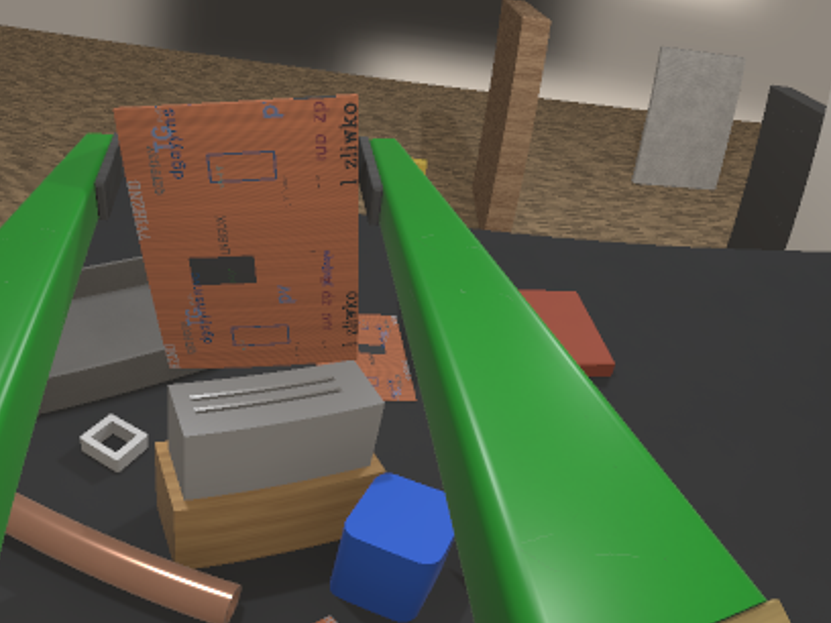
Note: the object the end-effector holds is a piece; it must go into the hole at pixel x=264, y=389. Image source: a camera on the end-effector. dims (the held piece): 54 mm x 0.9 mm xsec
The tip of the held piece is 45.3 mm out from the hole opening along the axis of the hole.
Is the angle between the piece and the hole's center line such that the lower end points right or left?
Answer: right
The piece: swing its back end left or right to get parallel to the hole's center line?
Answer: right
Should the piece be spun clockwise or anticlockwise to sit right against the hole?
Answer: anticlockwise
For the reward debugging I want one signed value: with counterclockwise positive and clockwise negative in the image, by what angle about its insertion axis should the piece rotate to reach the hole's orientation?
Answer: 17°
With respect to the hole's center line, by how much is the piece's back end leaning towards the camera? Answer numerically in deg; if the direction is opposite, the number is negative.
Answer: 11
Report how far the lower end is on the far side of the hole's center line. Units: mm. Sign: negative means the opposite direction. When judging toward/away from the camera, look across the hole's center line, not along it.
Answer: -41.2
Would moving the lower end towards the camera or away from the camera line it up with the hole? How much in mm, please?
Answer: away, 41.2 mm
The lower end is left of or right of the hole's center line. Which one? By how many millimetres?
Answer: left, 1.2 mm
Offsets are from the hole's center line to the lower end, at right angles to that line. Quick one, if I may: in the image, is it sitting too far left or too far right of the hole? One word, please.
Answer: left
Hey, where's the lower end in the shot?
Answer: [263, 365]
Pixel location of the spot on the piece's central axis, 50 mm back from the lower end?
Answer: [247, 232]
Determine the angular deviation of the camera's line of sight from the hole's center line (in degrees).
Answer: 49°
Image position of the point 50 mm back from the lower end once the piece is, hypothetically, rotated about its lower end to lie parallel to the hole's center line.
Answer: [277, 214]
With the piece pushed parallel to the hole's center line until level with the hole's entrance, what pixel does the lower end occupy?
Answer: [253, 467]
